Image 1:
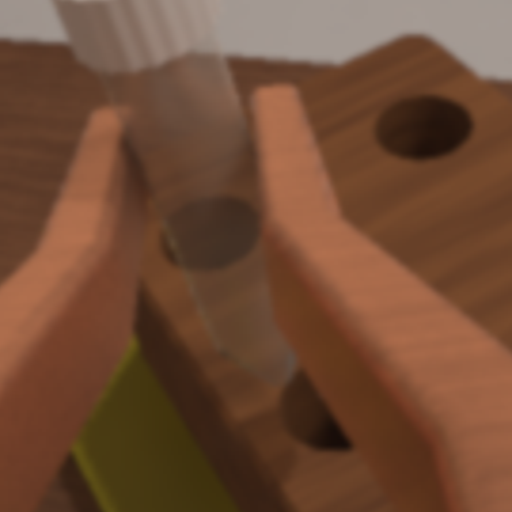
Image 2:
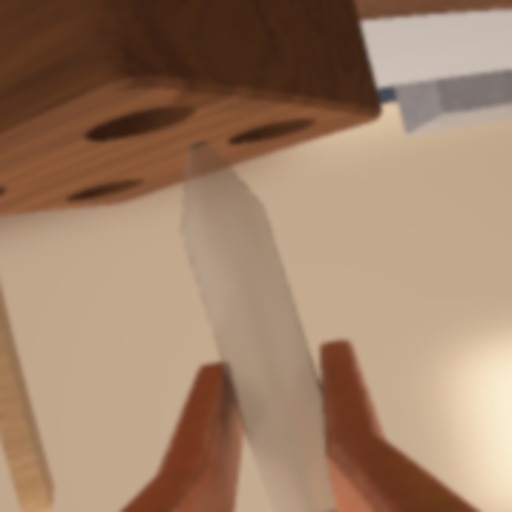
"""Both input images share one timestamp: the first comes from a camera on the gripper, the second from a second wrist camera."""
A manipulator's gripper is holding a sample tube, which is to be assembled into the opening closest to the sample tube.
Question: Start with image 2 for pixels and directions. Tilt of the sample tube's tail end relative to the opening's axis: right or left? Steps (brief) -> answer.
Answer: Tip at [198, 144]
30 mm back along its center line: [269, 368]
If it were straight, that would be at [253, 372]
The difference has a component of 16.6 px right
At about 7.81 px/mm, that's 16.6 / 7.81 = 2.1 mm
Its tail end leans asin(2.1 / 30) = 4° that way, so its tip points left
Answer: Right
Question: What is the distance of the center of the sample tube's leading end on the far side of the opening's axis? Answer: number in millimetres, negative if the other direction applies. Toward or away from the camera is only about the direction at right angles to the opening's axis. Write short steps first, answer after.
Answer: Image 2: tip at [198, 144], opening at [140, 123]
Image 1: tip at [279, 377], opening at [339, 401]
Let g be the gap along the axis, d the offset away from image 2's camera, and s the offset to the right in image 2
s ≈ 6.6 mm
In image 2 it looks 4.4 mm out along the axis: 0.98 g + 0.21 d - 0.01 s = 4.4
In image 1 it looks 4.1 mm out along the axis: 0.6 g + 0.78 d + 0.16 s = 4.1
Solving: g = 4.5 mm, d = 0.5 mm
Answer: 0.5
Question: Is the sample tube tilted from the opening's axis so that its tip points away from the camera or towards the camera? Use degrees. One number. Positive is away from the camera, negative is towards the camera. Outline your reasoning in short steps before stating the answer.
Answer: If it were straight, the sample tube would be seen about 80° from end-on
It's seen about 80° from end-on
Its tail end leans 80 - 80 = 0°
Answer: 0
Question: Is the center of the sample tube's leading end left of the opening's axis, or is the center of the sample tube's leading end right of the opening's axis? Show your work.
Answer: Tip at [198, 144], opening at [140, 123]
Gap along the axis ≈ 4.4 mm
Pushed straight in, it lands at [190, 112]
Its miss has a component of 51.8 px right
Scale that way ≈ 7.87 px/mm
Offset = 51.8 / 7.87 = 6.6 mm
Answer: Right
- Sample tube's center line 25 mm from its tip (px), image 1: [224, 231]
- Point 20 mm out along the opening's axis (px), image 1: [317, 290]
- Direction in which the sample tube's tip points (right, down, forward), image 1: [0.24, 0.71, 0.67]
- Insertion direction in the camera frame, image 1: [0.17, 0.72, 0.67]
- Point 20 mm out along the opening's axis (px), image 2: [176, 275]
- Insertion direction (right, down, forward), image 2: [-0.23, -0.96, -0.16]
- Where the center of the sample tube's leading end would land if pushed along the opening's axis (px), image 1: [285, 399]
